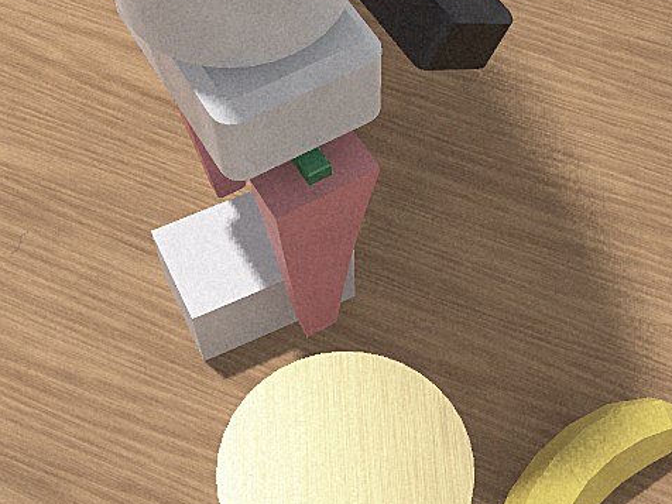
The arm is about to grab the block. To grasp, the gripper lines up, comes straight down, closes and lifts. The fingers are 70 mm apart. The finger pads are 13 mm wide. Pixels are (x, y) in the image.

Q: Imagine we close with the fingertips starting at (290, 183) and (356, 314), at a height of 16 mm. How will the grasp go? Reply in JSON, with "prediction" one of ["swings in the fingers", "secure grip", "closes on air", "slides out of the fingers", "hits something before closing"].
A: {"prediction": "secure grip"}
